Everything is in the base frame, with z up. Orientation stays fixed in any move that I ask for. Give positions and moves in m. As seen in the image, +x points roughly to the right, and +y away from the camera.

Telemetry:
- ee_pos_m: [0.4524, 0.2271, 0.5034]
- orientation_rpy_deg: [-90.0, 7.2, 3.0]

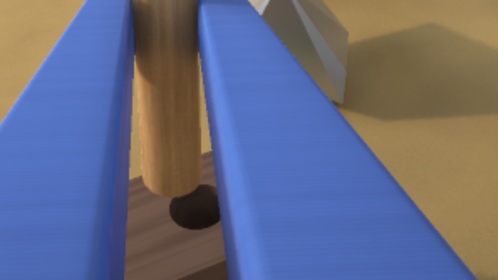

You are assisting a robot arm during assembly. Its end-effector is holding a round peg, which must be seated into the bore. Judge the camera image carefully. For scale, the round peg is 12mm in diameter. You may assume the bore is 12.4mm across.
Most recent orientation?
[-90.0, 7.2, 3.0]
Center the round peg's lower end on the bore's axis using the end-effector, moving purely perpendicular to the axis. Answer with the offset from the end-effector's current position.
[0.0038, 0.0025, 0.0000]
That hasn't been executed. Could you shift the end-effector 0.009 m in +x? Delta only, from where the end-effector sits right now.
[0.0090, 0.0000, 0.0000]
